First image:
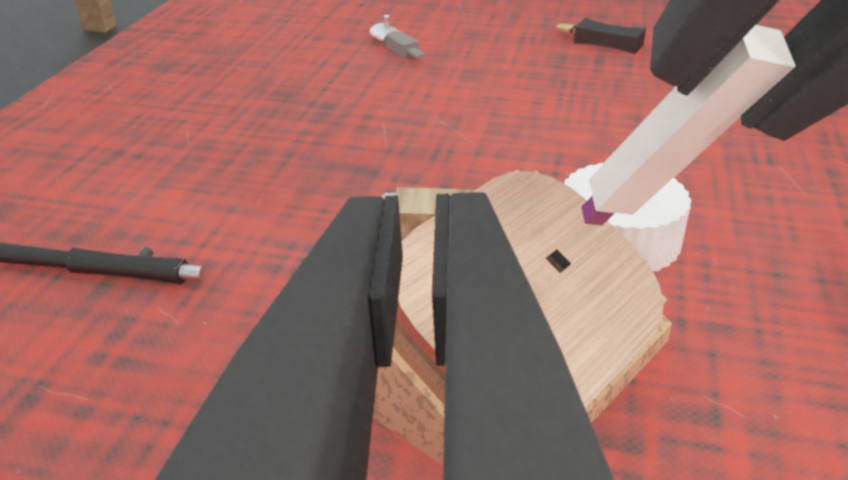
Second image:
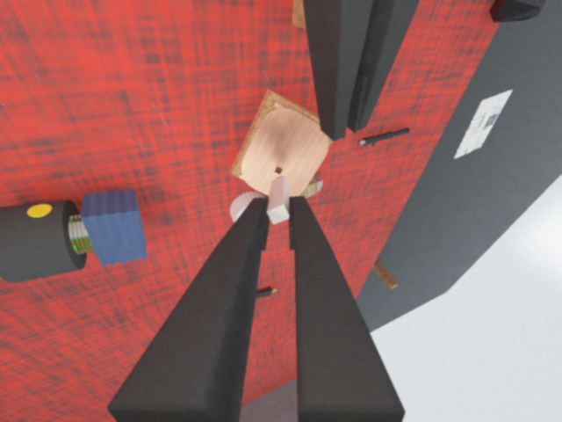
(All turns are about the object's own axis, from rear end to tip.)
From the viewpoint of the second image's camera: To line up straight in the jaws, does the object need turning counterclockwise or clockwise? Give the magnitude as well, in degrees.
clockwise, 21°
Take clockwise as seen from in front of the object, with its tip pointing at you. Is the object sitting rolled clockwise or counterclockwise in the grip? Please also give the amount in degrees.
clockwise, 21°
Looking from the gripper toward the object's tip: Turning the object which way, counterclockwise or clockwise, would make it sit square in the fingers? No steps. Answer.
clockwise
